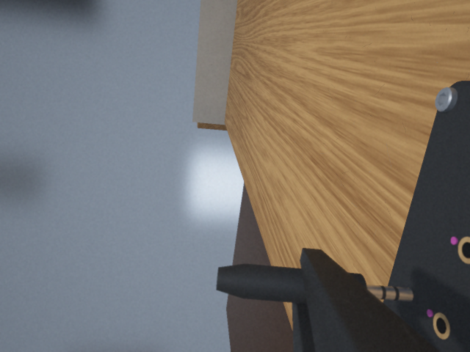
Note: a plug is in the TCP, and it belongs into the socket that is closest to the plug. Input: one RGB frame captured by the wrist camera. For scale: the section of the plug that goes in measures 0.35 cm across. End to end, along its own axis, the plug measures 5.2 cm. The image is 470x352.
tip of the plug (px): (411, 295)
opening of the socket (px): (441, 325)
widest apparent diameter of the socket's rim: 17 px
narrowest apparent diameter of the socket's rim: 10 px
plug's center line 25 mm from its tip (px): (319, 287)
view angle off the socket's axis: 56°
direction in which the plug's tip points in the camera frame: [0.99, 0.10, 0.04]
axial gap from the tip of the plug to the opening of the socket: 8.7 mm
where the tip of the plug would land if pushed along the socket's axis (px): (442, 297)
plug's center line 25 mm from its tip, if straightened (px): (319, 287)
